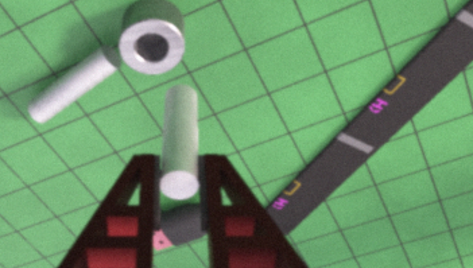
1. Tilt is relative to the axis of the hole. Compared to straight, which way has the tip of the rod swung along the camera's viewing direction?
Away from the camera
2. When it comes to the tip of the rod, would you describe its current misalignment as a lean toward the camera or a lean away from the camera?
Away
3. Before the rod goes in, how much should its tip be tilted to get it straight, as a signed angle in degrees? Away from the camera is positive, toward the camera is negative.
-3°
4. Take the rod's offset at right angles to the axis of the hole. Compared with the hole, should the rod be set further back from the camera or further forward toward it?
Further forward
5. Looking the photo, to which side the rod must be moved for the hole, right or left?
Left
